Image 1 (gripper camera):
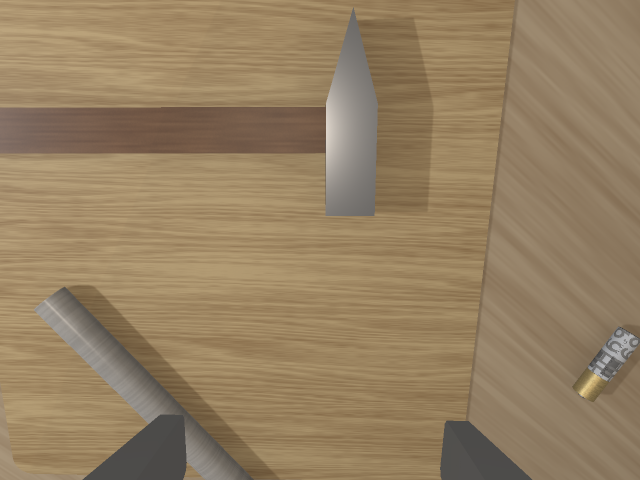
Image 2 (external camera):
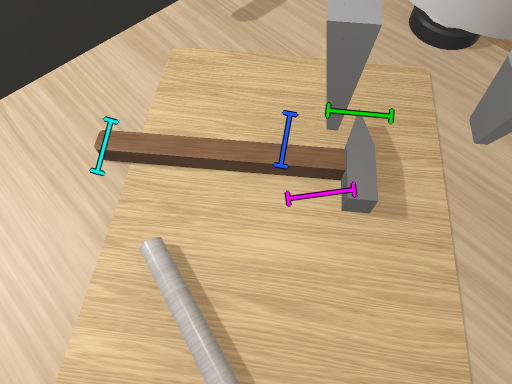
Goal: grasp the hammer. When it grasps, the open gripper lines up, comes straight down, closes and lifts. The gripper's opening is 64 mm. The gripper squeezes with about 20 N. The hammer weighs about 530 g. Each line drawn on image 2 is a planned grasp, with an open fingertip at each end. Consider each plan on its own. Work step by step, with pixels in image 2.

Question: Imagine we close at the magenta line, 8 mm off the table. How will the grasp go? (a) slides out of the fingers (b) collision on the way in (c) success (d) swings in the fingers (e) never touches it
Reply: Open fingertips: [288, 198] and [353, 189]
Way in: a finger hits the hammer at [356, 174].
Answer: b

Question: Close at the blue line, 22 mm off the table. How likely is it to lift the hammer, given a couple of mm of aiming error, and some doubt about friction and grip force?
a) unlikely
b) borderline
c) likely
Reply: Open fingertips: [280, 165] and [290, 113]
Way in: clear.
Between the pads: nothing. They close 2 mm short of it.
Answer: a
